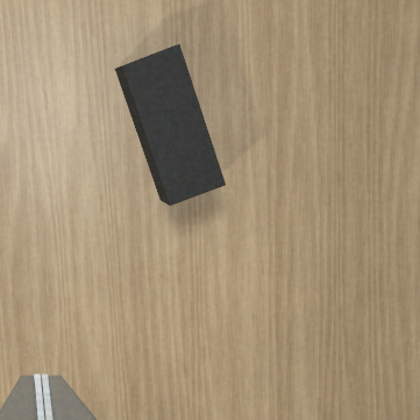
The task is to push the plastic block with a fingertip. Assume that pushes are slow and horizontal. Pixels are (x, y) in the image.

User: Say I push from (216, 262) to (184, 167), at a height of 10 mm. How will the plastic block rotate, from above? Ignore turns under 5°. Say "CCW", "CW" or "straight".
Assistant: straight

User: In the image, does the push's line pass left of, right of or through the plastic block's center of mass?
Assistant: Through it

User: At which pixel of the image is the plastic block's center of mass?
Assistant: (169, 125)

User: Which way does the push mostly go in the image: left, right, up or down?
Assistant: up
